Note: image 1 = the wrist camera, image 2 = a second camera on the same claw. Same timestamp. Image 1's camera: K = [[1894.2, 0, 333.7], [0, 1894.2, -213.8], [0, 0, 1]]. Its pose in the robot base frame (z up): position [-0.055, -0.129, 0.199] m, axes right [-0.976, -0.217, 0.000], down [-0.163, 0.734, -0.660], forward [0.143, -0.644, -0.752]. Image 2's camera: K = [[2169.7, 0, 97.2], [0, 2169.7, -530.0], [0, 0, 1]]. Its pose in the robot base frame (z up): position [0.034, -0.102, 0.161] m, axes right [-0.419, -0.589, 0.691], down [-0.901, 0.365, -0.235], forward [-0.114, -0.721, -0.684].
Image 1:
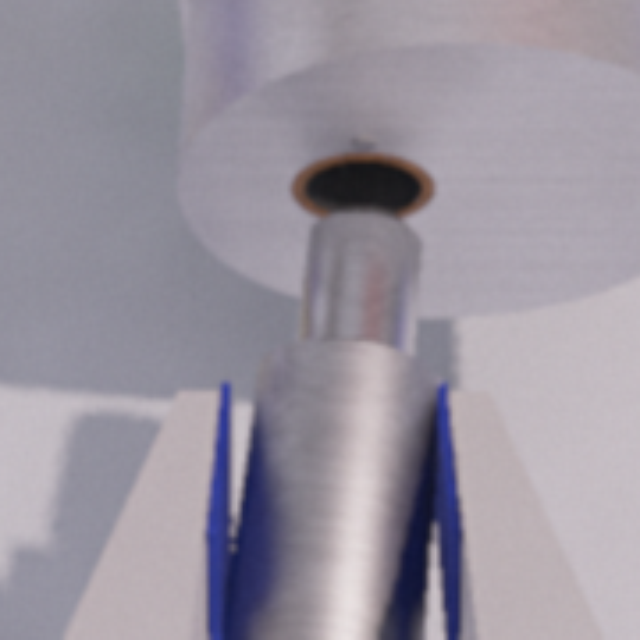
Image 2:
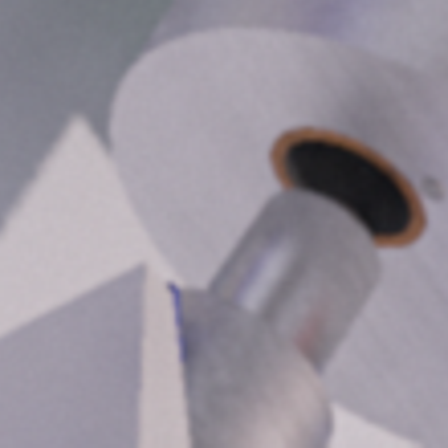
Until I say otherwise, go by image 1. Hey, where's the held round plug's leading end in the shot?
x=367, y=225

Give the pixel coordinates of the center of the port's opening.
x=363, y=189

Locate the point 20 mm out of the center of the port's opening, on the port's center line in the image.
x=365, y=412

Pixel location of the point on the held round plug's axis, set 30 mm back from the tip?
x=328, y=583

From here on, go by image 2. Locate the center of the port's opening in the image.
x=347, y=188

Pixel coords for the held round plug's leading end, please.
x=330, y=228

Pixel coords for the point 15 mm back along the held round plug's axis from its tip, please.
x=228, y=385

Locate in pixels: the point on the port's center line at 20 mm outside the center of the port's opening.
x=226, y=418

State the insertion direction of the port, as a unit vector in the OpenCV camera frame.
[0.48, -0.55, 0.68]

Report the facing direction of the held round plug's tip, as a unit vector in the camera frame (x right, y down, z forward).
[0.54, -0.46, 0.71]

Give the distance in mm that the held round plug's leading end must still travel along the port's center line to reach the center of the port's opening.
3.5 mm

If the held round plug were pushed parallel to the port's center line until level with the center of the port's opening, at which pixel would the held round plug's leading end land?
x=349, y=191

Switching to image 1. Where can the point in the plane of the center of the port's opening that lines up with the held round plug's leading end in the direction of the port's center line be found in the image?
x=366, y=189

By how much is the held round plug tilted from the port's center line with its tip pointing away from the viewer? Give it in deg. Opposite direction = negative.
0

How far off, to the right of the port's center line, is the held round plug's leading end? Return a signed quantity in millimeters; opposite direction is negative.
0.3

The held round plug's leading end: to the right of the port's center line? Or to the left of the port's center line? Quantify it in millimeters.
right, 0.3 mm

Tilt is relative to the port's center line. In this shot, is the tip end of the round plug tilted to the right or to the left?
It's tilted to the right.

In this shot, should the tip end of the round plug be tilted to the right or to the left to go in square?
It should be tilted to the left.
